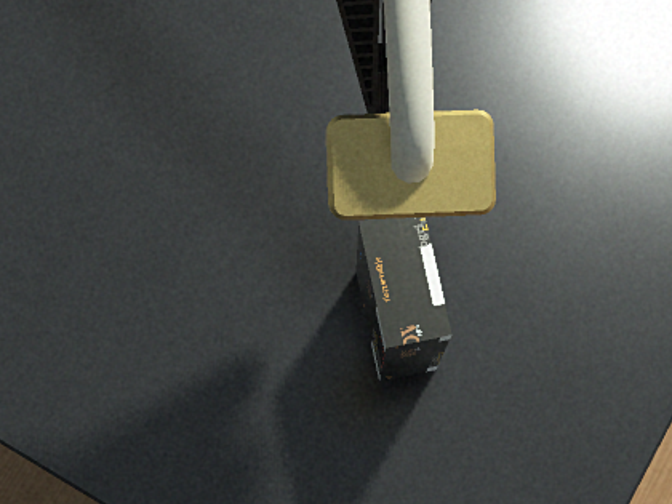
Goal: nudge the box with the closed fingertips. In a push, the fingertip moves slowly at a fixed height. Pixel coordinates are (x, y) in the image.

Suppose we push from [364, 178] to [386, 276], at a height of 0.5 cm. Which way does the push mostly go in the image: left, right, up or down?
down

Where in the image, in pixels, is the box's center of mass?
[399, 300]

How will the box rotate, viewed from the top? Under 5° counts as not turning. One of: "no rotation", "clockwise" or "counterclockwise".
no rotation
